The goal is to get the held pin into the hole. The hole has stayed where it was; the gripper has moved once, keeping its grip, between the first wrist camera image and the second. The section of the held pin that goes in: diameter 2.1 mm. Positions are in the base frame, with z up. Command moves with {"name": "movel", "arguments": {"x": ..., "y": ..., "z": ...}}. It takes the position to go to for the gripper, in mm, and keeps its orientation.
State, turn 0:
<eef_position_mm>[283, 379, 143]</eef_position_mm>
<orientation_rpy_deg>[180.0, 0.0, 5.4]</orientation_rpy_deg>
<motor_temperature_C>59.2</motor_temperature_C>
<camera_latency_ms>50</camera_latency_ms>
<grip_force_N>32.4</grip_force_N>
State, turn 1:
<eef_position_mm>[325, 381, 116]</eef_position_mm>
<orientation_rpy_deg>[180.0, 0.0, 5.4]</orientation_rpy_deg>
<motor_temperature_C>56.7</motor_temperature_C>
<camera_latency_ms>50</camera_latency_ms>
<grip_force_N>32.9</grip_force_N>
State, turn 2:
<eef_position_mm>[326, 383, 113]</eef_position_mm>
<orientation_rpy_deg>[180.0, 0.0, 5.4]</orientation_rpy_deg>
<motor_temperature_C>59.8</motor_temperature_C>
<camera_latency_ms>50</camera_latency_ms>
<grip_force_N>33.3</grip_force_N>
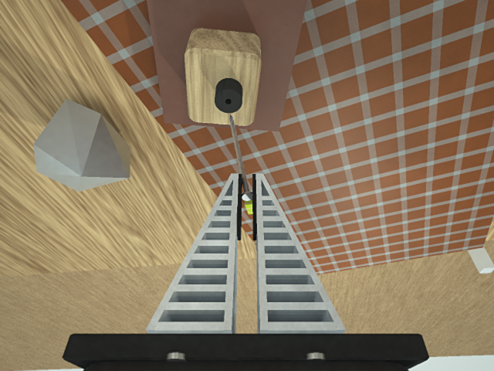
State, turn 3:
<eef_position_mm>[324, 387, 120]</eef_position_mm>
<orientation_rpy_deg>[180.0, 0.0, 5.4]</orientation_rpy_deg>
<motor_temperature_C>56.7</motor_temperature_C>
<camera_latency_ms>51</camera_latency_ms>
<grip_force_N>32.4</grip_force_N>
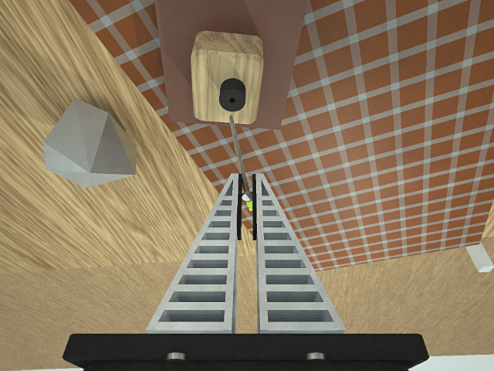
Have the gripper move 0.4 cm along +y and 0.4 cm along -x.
{"name": "movel", "arguments": {"x": 320, "y": 391, "z": 120}}
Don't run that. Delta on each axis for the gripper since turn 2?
[-2, 4, 7]
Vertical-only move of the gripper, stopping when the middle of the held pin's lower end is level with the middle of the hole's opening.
{"name": "movel", "arguments": {"x": 324, "y": 387, "z": 107}}
